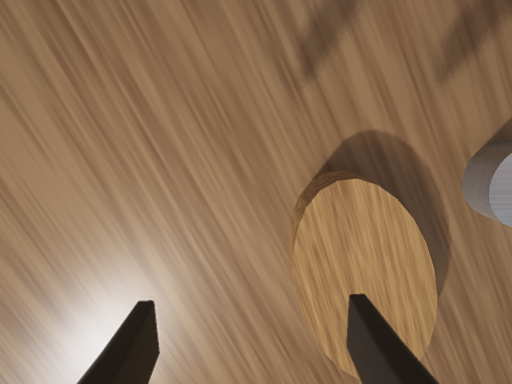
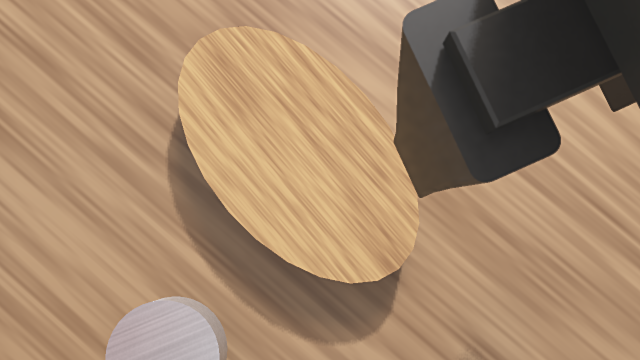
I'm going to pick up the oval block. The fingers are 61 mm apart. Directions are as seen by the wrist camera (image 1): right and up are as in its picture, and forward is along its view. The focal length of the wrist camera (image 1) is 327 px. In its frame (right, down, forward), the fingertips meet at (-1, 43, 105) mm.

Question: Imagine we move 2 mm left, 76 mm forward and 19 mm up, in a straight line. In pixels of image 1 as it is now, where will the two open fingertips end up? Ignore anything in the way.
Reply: (195, 236) and (305, 233)

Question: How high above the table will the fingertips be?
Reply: 13 mm

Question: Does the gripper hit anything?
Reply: Yes.

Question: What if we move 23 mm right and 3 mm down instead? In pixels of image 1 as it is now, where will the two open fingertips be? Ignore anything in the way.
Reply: (229, 336) and (419, 330)

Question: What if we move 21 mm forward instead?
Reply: (173, 305) and (332, 300)
